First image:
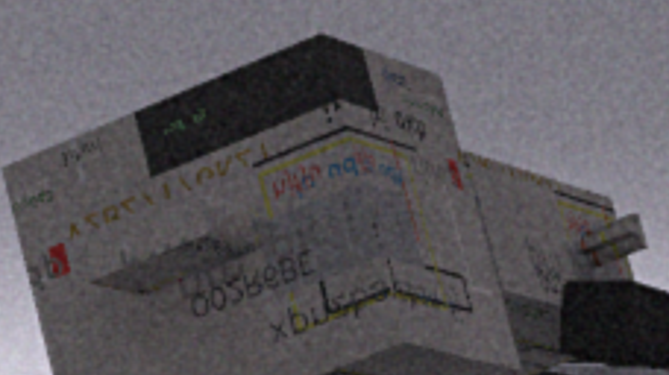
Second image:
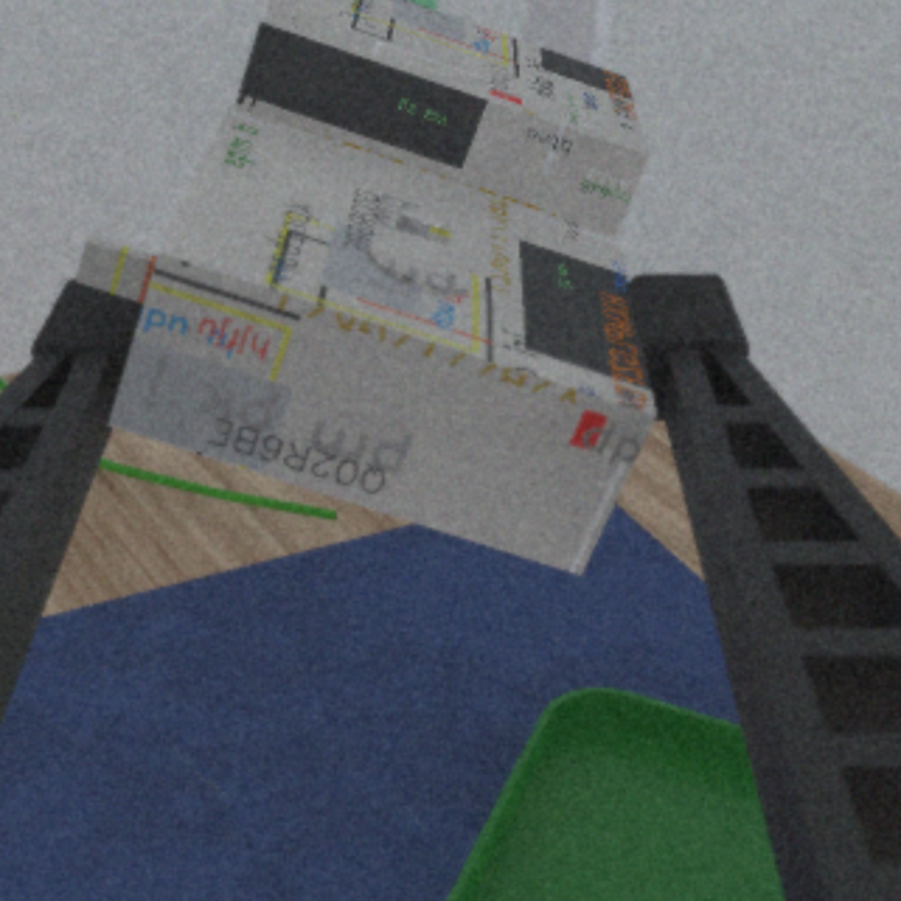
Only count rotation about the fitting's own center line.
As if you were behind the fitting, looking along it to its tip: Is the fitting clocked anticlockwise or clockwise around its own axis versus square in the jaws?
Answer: clockwise
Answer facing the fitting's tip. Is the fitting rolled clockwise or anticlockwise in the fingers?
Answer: anticlockwise
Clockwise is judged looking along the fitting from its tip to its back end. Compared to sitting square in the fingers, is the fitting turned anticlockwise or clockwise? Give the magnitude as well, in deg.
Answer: 20° anticlockwise
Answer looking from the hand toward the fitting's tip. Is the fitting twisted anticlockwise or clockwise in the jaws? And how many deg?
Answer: 20° clockwise
